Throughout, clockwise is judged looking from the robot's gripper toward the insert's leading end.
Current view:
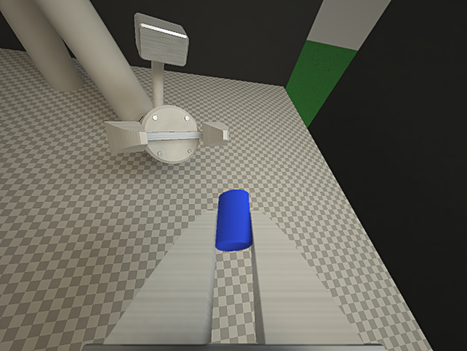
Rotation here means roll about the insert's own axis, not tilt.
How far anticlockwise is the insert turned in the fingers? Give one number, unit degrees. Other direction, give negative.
18
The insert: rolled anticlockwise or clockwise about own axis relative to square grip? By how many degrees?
18° anticlockwise
